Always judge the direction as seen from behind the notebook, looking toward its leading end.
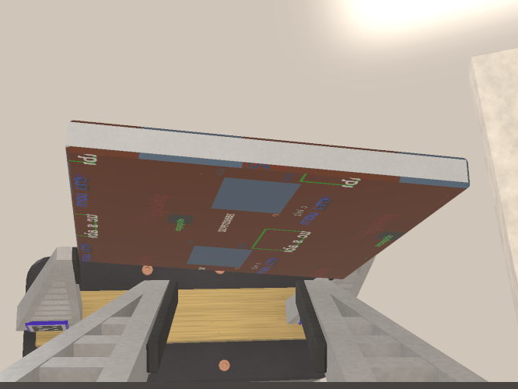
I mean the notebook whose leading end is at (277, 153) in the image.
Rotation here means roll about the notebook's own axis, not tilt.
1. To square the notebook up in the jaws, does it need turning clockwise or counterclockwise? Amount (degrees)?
Clockwise, 5 degrees
